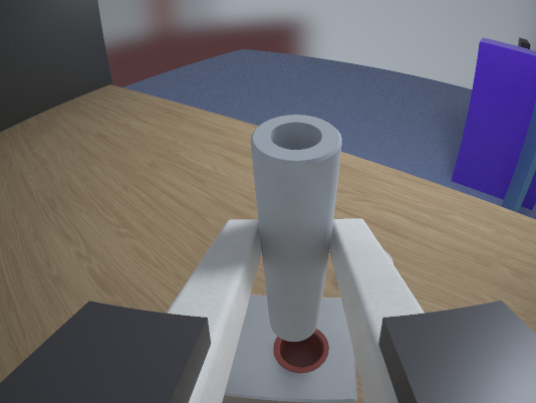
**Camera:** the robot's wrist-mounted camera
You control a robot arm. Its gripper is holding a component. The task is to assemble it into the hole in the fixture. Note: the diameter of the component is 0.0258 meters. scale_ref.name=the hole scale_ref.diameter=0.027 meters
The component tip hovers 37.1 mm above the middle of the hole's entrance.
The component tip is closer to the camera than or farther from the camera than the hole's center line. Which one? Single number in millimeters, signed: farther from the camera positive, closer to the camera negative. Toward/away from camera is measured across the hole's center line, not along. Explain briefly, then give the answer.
Tip at [294, 320], hole at [301, 347]
Gap along the axis ≈ 37.1 mm
Pushed straight in, it lands at [293, 349]
Its miss has a component of 1.9 px closer to the camera
Scale that way ≈ 1.38 px/mm
Offset = 1.9 / 1.38 = 1.4 mm
Final answer: -1.4
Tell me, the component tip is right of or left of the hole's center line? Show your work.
Tip at [294, 320], hole at [301, 347]
Gap along the axis ≈ 37.1 mm
Pushed straight in, it lands at [293, 349]
Its miss has a component of 7.4 px left
Scale that way ≈ 1.61 px/mm
Offset = 7.4 / 1.61 = 4.6 mm
Final answer: Left
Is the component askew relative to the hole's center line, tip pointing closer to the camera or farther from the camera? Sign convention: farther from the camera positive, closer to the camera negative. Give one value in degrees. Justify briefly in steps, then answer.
If it were straight, the component would be seen about 31° from end-on
It's seen about 26° from end-on
Its top leans 31 - 26 = 5° closer to the camera, so its tip points farther from the camera
Final answer: 5
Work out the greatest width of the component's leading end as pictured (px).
48 px
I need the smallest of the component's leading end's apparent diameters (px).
42 px
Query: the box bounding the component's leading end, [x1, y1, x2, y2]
[269, 299, 317, 341]
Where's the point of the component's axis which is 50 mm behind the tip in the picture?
[295, 268]
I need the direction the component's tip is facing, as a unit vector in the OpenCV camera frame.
[0.04, 0.79, 0.61]
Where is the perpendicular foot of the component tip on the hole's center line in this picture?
[302, 318]
